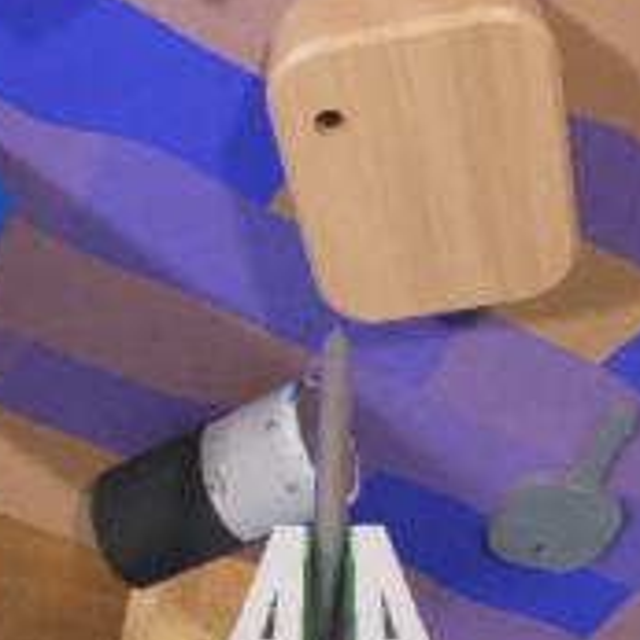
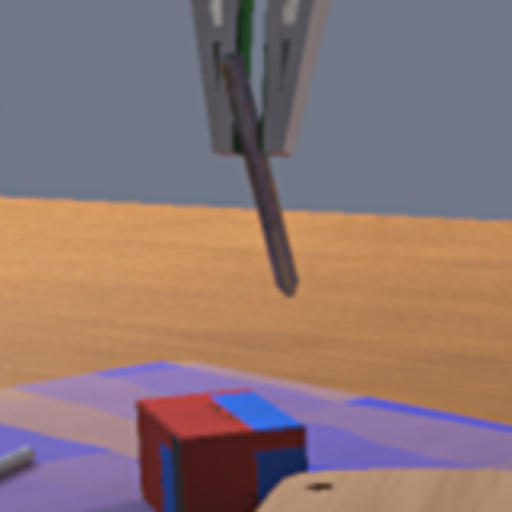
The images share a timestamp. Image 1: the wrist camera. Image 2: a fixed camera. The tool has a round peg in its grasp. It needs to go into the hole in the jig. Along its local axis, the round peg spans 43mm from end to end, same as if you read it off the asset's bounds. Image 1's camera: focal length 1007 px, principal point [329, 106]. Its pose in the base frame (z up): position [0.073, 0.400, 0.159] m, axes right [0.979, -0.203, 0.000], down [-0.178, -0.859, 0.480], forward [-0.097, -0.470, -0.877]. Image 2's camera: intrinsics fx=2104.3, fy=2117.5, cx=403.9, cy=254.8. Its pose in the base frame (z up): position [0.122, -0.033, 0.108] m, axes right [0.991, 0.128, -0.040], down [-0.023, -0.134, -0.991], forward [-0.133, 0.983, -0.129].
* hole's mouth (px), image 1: [330, 123]
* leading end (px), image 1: [337, 332]
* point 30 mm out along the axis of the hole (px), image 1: [330, 235]
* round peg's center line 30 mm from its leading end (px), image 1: [328, 571]
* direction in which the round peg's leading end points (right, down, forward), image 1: [0.04, -0.77, 0.64]
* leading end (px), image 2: [290, 295]
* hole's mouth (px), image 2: [320, 486]
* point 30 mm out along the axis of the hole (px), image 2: [312, 317]
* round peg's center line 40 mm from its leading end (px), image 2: [235, 76]
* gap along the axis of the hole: 36 mm
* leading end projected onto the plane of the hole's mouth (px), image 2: [300, 503]
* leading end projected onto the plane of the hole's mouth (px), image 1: [335, 185]

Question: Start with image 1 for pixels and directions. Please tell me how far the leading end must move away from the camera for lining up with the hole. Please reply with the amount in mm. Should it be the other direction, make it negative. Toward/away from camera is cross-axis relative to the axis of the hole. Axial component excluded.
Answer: -12

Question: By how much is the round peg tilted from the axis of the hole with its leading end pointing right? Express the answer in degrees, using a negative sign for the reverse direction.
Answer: +2

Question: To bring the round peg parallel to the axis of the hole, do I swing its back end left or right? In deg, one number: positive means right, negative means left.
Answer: +2

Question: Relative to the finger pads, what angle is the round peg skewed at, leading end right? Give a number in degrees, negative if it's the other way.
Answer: +2

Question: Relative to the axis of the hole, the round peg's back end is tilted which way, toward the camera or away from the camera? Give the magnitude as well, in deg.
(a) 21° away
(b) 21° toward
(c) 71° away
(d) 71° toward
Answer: a

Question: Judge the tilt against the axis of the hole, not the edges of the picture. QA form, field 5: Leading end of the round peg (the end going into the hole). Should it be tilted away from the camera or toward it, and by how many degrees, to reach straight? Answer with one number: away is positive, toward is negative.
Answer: 21°

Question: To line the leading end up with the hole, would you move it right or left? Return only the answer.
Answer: left

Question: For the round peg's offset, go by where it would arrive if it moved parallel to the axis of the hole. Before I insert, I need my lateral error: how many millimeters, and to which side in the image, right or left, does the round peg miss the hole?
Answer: 1 mm, right
